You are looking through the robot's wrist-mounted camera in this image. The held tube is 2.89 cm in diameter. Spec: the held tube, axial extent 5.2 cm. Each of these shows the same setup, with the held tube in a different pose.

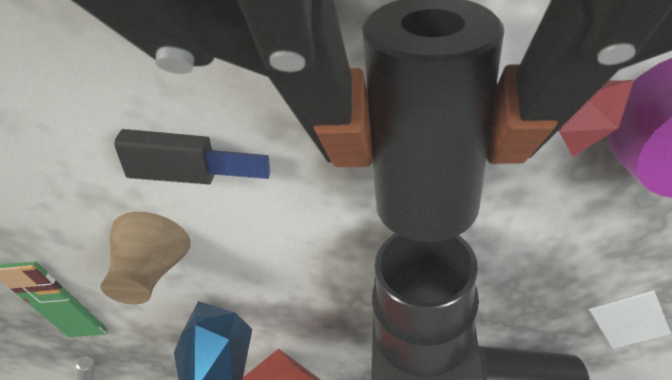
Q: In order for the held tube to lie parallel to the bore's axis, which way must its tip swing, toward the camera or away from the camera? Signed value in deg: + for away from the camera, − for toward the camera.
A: 0

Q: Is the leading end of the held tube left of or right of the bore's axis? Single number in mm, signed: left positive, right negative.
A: 0.0

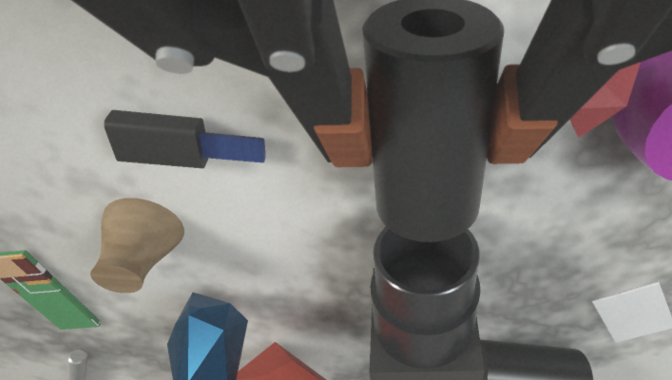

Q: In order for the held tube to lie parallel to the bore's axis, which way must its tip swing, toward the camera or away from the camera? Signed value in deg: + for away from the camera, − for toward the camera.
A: 0

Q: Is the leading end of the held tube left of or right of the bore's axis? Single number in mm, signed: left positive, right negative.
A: 0.0

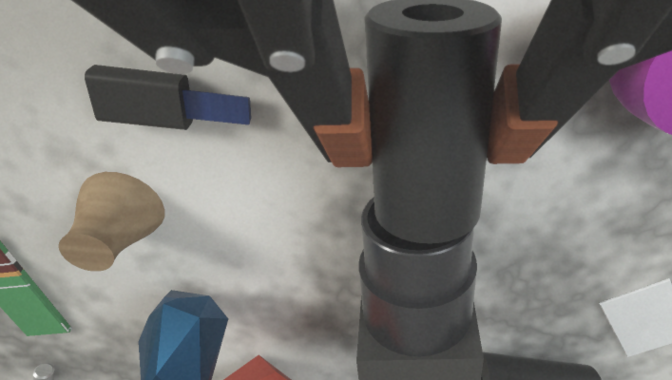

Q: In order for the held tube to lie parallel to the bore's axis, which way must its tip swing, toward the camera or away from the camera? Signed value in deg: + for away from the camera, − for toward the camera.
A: 1

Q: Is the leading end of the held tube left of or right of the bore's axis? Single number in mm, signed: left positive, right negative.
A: -2.7

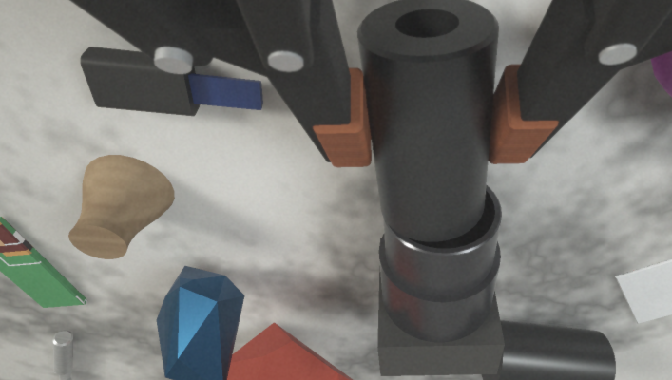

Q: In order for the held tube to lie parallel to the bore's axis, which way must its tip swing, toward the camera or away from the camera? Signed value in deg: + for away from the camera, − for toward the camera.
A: 0

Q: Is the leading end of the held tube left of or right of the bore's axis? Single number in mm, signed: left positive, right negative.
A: 2.8

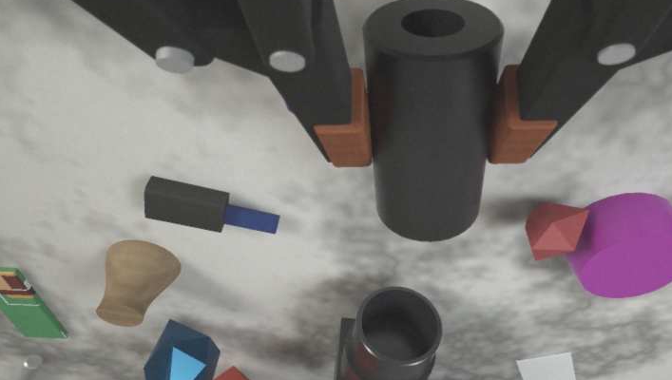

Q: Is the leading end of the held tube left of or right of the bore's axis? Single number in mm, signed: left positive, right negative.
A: 4.5

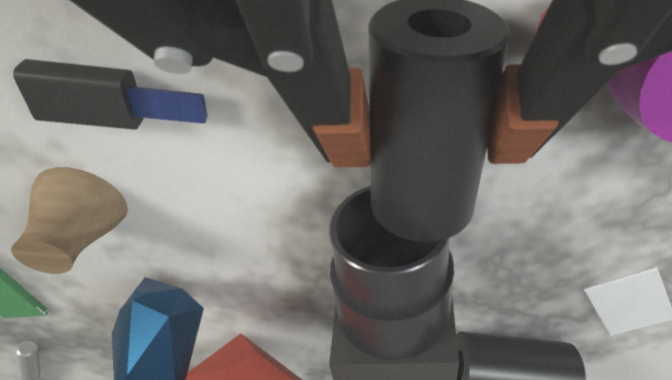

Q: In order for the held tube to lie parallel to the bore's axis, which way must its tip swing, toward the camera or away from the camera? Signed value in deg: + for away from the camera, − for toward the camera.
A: 0

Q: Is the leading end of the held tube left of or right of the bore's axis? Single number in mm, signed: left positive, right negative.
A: -9.1

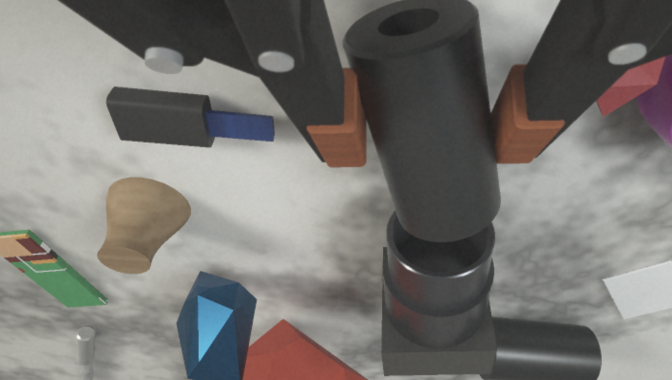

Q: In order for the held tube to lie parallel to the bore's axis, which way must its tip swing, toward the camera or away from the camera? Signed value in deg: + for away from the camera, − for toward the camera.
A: 5

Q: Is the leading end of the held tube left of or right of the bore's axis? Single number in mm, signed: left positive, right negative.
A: -1.5

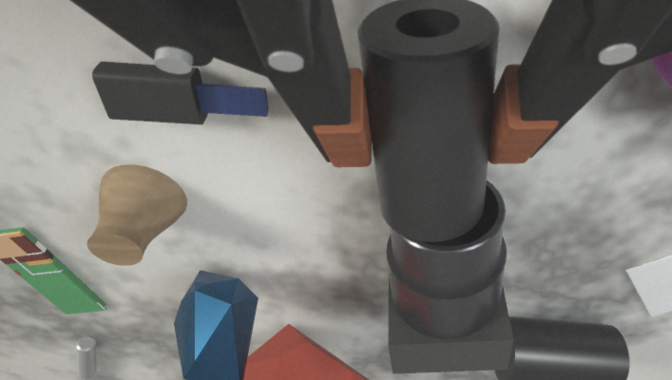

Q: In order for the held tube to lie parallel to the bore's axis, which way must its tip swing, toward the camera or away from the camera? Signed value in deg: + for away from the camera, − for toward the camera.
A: 0

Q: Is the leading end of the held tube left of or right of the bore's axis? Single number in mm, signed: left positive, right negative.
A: 4.0
